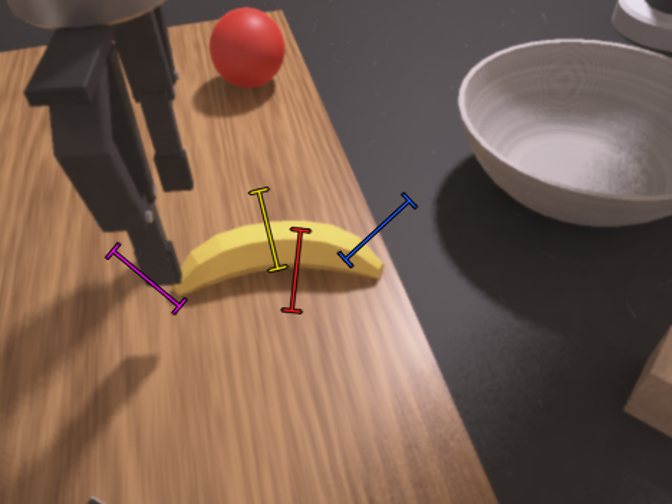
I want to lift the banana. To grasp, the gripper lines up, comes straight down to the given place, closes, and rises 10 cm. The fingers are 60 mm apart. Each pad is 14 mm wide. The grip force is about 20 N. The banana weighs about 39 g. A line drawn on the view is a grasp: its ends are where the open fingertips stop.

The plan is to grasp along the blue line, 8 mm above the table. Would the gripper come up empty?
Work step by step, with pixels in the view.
Open fingertips: (345, 259) and (409, 200)
Way in: a finger hits the banana at (326, 242).
Answer: Yes.
